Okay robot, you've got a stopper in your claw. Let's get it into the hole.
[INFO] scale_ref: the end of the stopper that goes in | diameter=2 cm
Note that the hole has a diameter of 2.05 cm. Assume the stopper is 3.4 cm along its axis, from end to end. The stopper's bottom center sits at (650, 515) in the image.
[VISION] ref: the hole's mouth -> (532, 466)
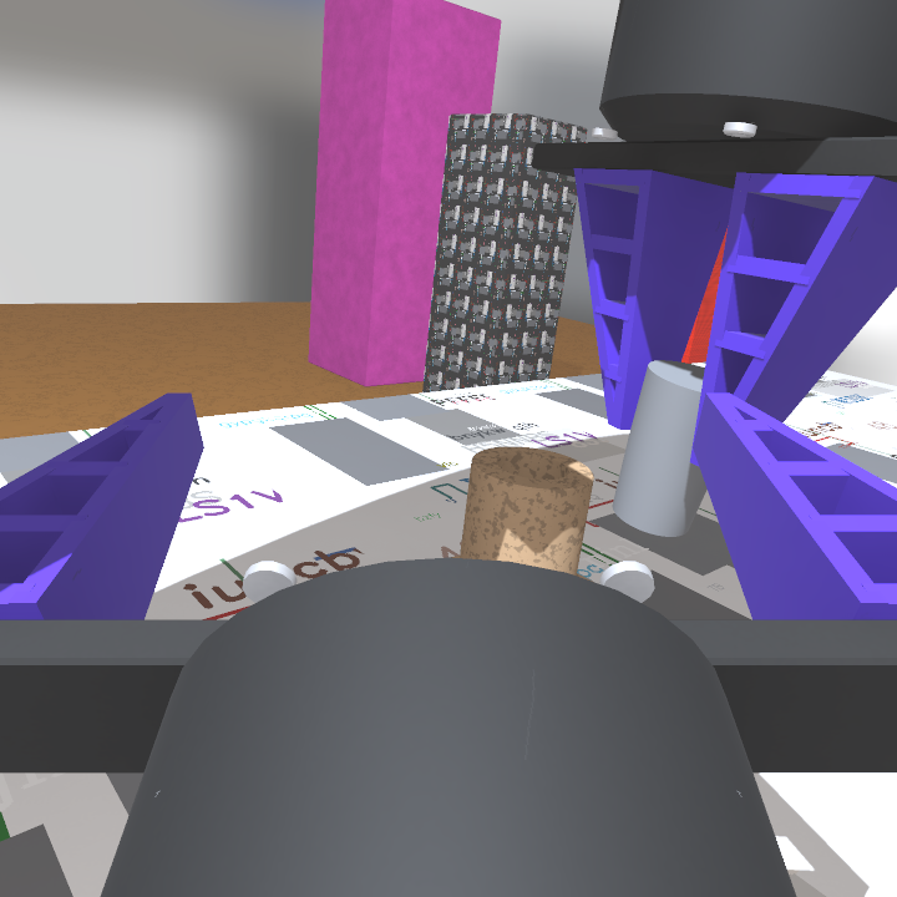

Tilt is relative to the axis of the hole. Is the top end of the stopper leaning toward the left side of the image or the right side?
Right side

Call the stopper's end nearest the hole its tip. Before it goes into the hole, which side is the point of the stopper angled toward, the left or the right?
It's angled toward the left.

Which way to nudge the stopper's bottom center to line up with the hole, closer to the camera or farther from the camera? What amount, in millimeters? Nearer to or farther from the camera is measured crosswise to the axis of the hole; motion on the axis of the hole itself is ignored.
32.1 mm farther

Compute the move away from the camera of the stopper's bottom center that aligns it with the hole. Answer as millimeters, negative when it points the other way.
+32.1

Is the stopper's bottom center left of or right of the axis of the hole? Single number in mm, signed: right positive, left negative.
+30.9

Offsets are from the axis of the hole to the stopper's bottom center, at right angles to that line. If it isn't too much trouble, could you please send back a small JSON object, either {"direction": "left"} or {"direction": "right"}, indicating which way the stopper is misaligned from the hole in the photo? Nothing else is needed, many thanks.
{"direction": "right"}

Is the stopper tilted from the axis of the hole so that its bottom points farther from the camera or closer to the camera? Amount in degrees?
4 degrees farther

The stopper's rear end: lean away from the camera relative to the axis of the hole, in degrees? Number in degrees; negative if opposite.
-4

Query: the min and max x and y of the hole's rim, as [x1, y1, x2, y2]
[496, 453, 568, 479]

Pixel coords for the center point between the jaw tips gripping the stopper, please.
(672, 444)

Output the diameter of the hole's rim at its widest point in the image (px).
73

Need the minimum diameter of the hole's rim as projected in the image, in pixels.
24

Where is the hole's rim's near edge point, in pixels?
(527, 478)

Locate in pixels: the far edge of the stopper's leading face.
(650, 499)

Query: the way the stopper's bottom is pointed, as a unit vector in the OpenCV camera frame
[-0.18, 0.90, 0.40]

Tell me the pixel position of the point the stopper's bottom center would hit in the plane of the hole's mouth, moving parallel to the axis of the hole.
(646, 532)
